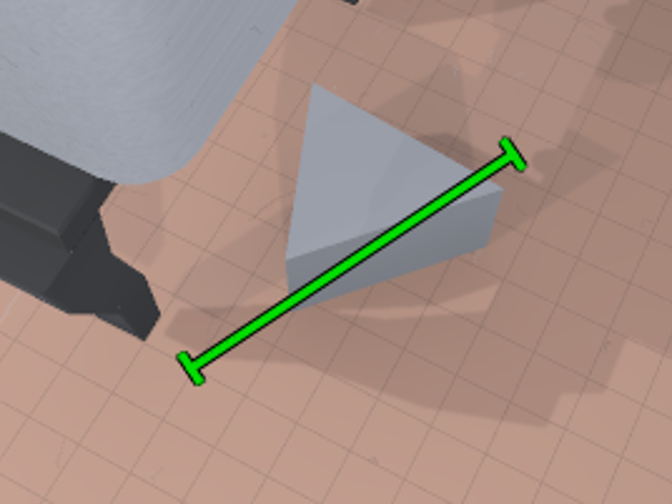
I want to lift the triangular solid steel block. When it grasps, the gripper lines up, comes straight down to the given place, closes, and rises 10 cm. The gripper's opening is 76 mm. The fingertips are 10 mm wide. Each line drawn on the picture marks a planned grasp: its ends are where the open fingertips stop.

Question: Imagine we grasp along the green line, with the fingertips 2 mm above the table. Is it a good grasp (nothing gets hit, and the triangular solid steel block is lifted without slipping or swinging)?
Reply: Yes
